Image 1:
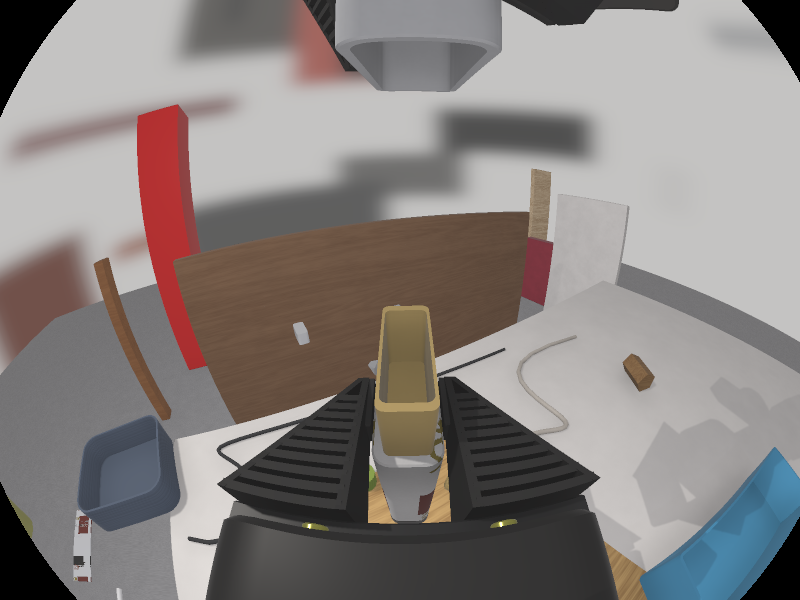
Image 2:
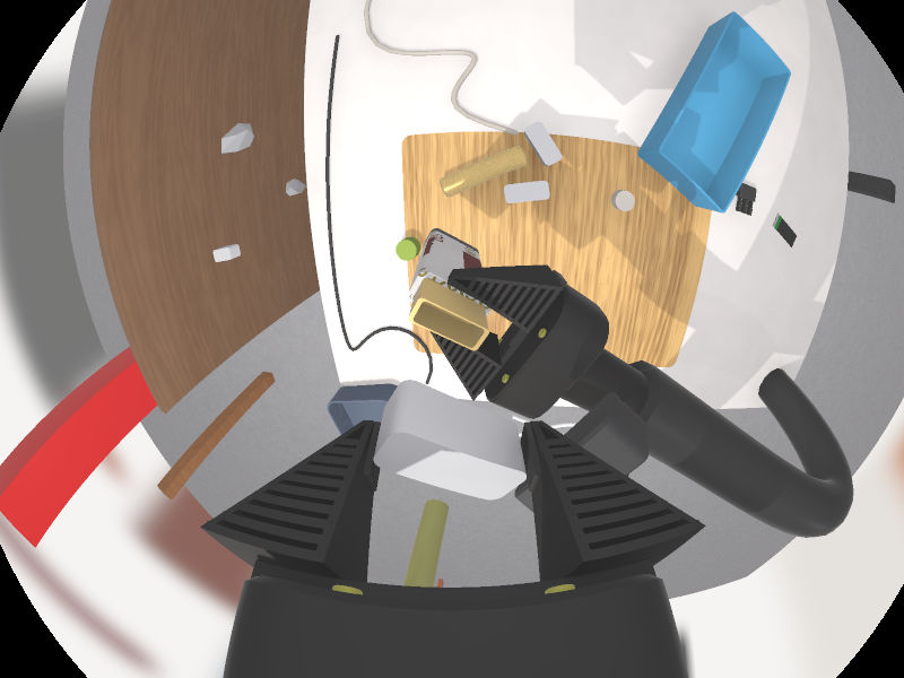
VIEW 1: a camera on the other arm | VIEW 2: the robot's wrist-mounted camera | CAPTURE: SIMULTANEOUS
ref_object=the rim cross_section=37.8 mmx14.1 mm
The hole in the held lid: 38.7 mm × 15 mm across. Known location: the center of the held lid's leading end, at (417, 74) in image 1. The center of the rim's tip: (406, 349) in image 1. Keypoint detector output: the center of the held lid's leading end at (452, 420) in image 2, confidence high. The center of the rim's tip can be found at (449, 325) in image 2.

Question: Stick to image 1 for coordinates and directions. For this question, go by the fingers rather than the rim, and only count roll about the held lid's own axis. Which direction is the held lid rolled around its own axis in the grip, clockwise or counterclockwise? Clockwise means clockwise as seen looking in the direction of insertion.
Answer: Clockwise
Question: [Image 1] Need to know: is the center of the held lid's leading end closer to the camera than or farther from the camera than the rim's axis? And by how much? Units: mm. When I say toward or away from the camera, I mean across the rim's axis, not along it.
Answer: 0.9 mm closer
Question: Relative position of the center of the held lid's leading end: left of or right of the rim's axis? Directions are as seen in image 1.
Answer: Right
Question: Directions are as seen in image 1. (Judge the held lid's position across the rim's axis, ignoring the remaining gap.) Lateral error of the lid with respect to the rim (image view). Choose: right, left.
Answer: Right
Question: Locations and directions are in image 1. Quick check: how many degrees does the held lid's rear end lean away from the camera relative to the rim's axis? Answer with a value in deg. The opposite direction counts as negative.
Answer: 0
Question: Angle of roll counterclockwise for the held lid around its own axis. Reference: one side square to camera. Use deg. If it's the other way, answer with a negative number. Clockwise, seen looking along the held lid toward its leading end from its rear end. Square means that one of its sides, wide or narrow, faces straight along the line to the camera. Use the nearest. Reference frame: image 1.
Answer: 1
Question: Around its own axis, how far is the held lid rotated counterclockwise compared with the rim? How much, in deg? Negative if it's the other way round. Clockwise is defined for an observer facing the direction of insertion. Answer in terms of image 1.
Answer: -2
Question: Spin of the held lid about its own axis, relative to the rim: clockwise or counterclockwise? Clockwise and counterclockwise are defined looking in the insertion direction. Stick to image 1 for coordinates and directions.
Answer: Clockwise
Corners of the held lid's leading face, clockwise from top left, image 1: (325, 42), (511, 46), (454, 92), (377, 92)
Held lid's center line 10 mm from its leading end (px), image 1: (417, 23)
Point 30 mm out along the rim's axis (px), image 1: (404, 237)
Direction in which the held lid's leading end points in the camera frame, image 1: [0.00, 0.82, 0.57]
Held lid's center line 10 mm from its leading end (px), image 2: (452, 445)
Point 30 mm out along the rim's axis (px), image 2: (448, 364)
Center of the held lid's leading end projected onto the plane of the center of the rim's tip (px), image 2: (453, 322)
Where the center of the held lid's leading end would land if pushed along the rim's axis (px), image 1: (415, 351)
